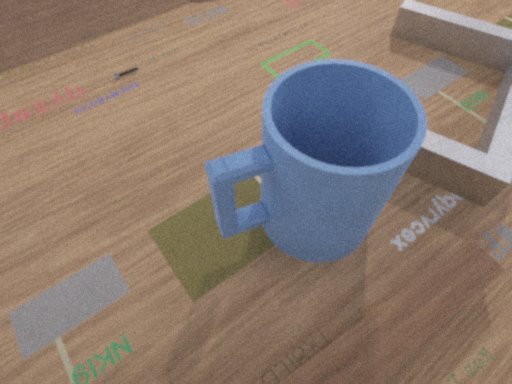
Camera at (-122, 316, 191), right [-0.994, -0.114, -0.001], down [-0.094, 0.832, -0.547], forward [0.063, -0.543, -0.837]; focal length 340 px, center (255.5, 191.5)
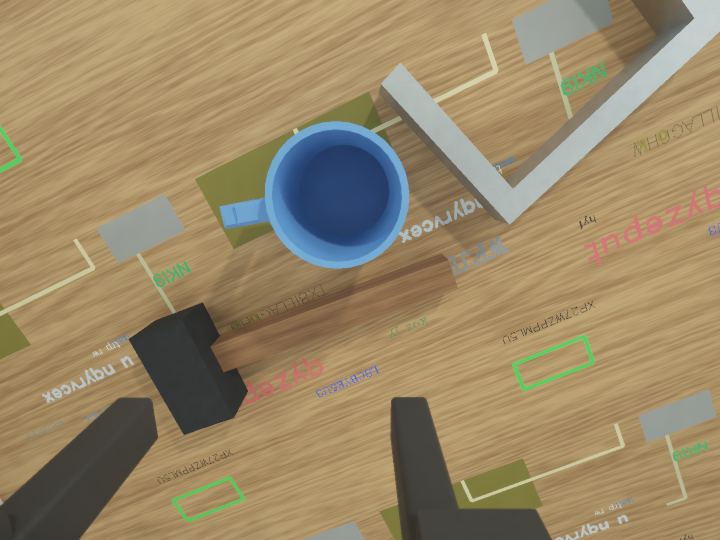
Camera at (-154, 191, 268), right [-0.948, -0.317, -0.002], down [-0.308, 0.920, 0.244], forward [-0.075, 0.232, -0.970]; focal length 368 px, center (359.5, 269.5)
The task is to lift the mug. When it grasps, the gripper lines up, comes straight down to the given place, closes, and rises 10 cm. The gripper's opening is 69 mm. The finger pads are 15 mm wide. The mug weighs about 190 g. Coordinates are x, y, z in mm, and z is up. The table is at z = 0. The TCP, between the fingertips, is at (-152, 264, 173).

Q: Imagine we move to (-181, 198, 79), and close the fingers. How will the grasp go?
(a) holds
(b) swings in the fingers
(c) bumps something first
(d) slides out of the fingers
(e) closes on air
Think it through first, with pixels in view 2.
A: Open fingertips: (337, 209) and (473, 208)
Their height above the table: 79 mm
Way in: clear.
The fingers overlap it by 9 mm from their tips.
Width at the pads: 5 mm
Once gripped, the pads press on it about 5° from head-on.
Weight: about 190 g
Center of mass: (331, 195), 39 mm horizontally from the middle of where it's gripped
The pads can hold that.
Answer: a
